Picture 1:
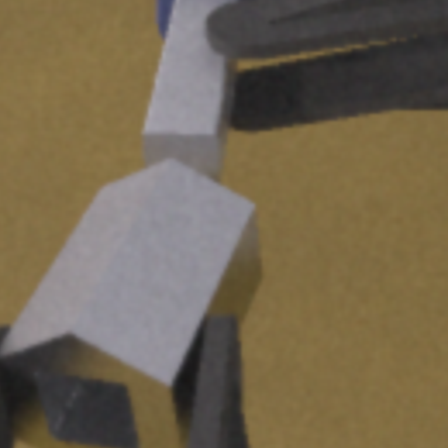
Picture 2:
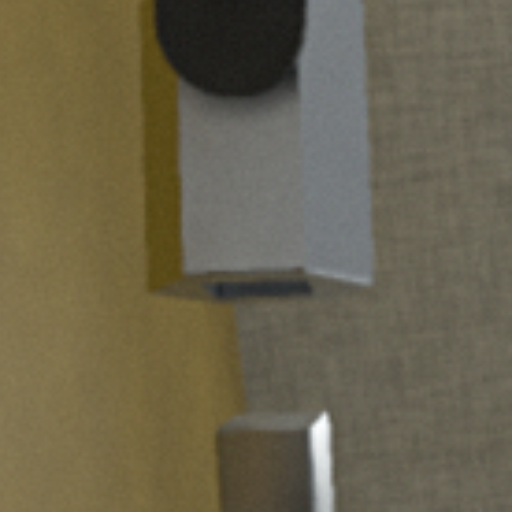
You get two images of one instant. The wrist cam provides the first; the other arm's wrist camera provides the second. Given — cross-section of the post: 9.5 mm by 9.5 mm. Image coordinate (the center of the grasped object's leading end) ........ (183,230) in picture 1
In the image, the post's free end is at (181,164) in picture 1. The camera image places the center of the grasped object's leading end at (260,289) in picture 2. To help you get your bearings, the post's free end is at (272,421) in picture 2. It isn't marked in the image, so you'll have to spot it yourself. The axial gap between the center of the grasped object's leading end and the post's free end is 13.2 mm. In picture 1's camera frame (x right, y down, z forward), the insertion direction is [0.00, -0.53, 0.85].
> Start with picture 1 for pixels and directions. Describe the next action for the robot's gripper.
Swing the grasped object's tail end 13 deg right and 3 deg to the near side, pivoting on its leading end. Turn it 4 deg clockwise, as seen from its tail end. Shift the grasped object 1.7 mm left. Then guide it straight on.
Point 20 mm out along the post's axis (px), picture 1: (161,269)
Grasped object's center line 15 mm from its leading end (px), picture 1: (137,318)
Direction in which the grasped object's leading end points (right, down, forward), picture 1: [0.23, -0.53, 0.82]
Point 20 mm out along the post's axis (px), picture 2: (259,216)
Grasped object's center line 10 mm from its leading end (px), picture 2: (257,186)
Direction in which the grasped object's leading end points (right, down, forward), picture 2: [0.05, 1.00, -0.08]
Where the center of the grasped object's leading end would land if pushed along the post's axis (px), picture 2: (269,424)
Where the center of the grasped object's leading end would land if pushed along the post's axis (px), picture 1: (195,164)
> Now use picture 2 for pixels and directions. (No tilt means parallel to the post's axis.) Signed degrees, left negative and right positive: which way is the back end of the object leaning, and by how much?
+2°
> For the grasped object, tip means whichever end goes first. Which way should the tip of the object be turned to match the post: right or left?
Right
